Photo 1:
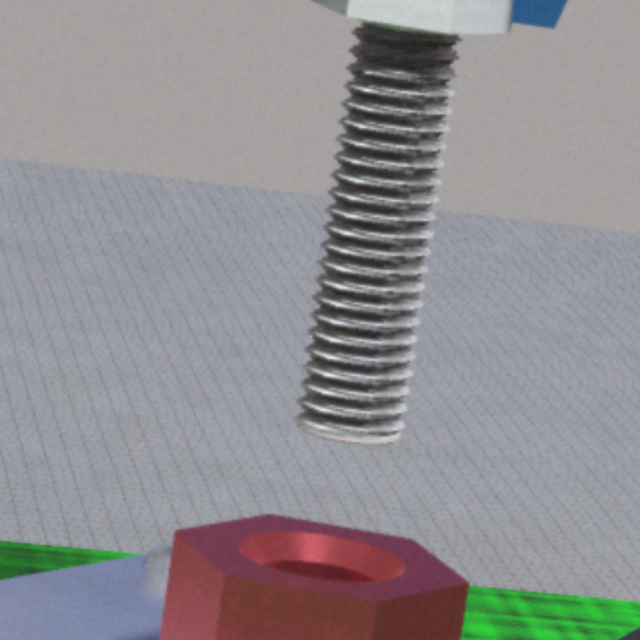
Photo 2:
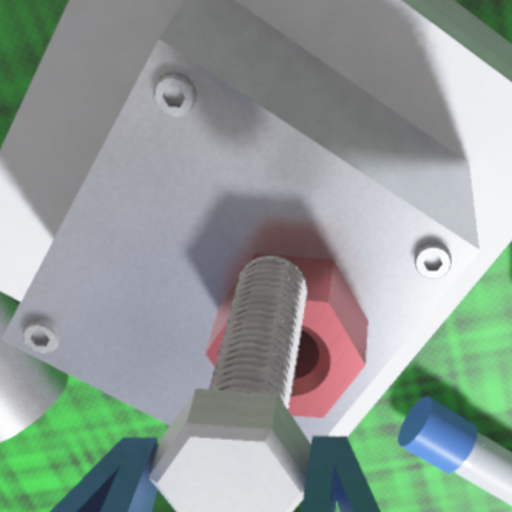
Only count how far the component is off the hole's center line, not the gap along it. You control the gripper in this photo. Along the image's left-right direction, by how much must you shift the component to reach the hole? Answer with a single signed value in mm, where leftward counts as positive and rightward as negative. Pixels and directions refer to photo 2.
-4.0 mm
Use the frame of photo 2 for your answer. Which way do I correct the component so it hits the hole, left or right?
right
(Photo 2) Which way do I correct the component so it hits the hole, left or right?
right
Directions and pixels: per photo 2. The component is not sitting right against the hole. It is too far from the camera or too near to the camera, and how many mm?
Too near to the camera, by 17.0 mm.
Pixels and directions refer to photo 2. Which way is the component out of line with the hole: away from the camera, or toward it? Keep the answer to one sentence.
It is out of line toward the camera.
